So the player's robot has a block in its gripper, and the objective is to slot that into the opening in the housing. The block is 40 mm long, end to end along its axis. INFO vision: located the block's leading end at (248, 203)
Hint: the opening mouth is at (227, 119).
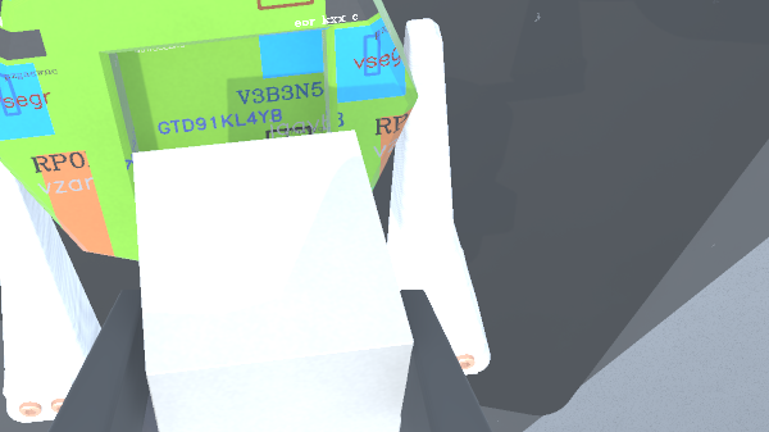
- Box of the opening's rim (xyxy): [107, 33, 333, 195]
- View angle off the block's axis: 45 deg
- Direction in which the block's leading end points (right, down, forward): [-0.14, -0.78, 0.61]
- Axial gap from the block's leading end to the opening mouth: 2.04 cm
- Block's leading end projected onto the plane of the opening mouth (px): (241, 128)
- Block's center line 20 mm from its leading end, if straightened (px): (255, 291)
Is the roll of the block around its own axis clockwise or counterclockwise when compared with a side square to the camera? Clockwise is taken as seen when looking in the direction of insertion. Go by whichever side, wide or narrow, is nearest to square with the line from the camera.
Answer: Clockwise
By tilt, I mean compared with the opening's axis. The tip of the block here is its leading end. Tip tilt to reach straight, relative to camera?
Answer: 5° away from the camera.
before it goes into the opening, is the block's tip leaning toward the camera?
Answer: yes
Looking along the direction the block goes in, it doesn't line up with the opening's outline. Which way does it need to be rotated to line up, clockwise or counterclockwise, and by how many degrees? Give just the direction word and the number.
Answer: counterclockwise 3
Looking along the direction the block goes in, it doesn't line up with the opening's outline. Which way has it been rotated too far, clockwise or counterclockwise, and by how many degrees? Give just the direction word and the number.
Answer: clockwise 3
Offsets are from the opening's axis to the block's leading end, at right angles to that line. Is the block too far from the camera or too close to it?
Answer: Too far from the camera, by 2.0 mm.
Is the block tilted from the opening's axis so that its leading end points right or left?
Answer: Left
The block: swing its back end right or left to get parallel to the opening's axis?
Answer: Left
